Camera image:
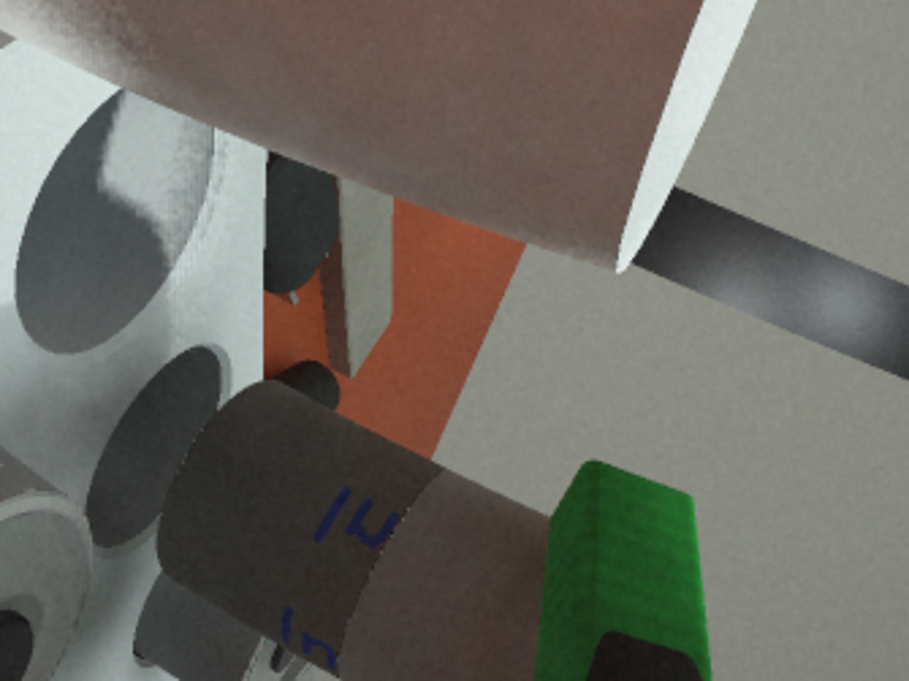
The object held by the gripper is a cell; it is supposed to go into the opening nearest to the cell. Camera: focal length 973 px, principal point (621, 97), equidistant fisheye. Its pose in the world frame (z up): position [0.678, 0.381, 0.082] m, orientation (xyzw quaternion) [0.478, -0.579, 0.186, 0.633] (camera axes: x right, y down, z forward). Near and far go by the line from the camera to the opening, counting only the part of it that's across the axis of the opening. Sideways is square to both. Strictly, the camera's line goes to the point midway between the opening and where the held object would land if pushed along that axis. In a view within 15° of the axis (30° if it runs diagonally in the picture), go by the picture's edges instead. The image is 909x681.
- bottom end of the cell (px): (224, 479)
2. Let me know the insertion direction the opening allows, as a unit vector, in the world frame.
[0.00, 0.00, -1.00]
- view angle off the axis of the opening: 68°
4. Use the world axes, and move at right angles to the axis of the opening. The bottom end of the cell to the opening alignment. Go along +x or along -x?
-x
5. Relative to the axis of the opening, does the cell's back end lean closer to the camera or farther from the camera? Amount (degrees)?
closer, 3°
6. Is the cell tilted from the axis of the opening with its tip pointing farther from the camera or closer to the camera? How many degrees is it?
farther, 3°
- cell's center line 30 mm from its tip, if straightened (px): (465, 609)
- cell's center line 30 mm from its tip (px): (463, 609)
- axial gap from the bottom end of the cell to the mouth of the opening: 8.2 mm
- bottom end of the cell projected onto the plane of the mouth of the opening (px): (166, 443)
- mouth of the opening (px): (162, 453)
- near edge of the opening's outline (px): (120, 426)
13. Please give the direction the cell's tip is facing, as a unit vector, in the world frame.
[-0.05, -0.03, -1.00]
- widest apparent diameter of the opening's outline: 226 px
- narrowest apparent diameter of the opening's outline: 90 px
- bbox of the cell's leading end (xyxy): [154, 378, 287, 576]
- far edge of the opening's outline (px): (197, 474)
